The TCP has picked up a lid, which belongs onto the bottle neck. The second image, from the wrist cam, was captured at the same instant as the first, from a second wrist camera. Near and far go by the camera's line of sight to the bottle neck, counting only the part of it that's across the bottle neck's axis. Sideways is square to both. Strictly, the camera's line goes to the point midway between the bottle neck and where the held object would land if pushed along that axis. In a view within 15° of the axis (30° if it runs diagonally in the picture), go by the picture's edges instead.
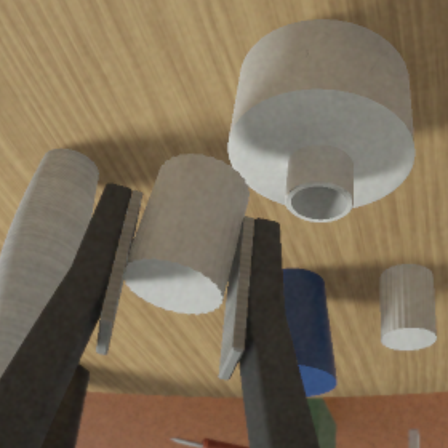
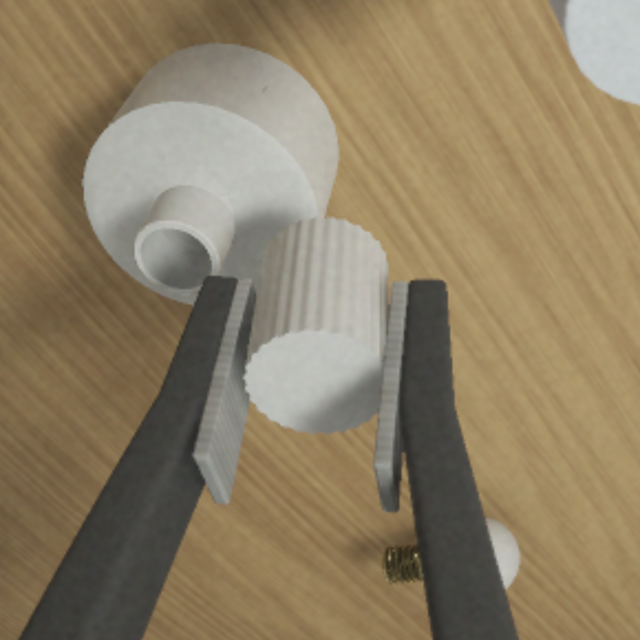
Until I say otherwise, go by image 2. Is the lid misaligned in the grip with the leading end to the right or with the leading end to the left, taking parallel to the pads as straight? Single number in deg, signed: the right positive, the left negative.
-6.0
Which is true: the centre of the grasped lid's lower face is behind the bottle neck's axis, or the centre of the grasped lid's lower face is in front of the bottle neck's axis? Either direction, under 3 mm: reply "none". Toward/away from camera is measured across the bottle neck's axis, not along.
in front
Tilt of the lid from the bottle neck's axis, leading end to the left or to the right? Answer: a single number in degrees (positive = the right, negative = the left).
-5.6
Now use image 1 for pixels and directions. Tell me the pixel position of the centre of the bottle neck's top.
(319, 203)
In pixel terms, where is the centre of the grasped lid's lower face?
(204, 185)
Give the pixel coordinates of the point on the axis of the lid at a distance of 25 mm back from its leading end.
(175, 275)
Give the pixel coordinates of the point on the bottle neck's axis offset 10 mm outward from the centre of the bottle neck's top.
(317, 238)
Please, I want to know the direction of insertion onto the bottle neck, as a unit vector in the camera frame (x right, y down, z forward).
[0.05, -0.74, 0.67]
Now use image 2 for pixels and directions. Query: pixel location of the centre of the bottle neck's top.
(175, 259)
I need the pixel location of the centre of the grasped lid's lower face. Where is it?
(325, 269)
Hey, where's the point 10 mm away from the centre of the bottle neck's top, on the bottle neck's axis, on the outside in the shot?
(160, 294)
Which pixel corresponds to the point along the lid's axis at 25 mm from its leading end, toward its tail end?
(318, 369)
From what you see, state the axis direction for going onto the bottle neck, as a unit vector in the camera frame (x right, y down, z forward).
[0.01, -0.54, 0.84]
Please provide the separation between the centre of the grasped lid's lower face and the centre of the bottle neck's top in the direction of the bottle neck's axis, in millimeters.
2.3 mm
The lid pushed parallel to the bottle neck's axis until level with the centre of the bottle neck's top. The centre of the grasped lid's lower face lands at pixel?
(327, 261)
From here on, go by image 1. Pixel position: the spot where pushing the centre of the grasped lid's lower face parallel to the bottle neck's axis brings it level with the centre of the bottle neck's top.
(205, 177)
